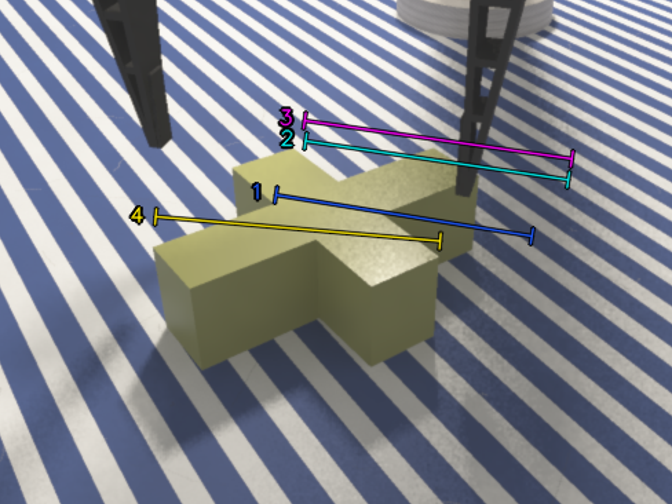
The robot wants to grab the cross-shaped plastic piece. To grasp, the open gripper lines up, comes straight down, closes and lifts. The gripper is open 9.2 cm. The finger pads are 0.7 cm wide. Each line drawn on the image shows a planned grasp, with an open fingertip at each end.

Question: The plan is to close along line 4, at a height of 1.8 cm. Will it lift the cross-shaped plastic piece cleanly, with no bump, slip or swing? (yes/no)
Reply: yes
